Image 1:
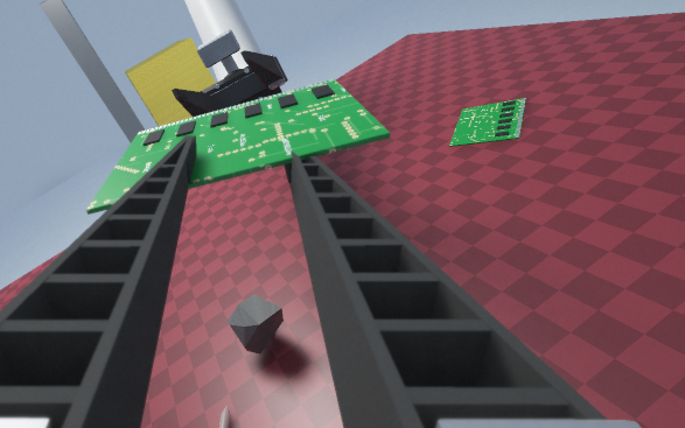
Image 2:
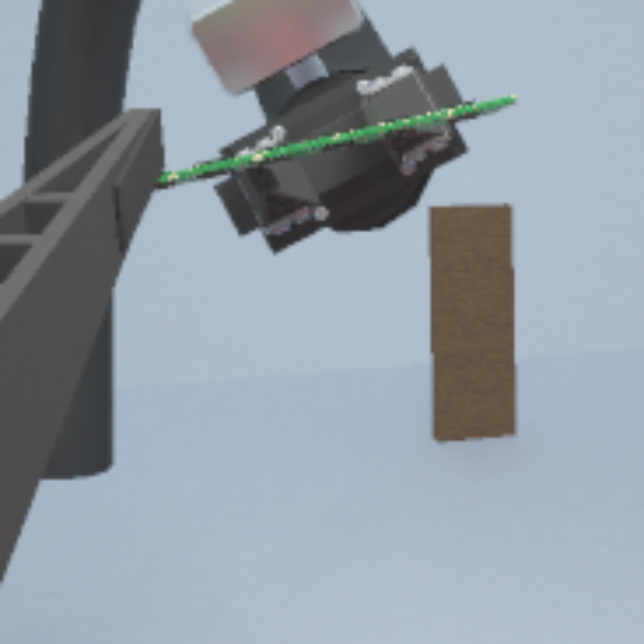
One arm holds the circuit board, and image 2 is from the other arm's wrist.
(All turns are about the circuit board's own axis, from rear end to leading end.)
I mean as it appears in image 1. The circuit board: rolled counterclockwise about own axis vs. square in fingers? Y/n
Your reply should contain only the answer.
Yes

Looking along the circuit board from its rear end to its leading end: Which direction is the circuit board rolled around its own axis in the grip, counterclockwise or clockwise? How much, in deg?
Counterclockwise, 15 degrees
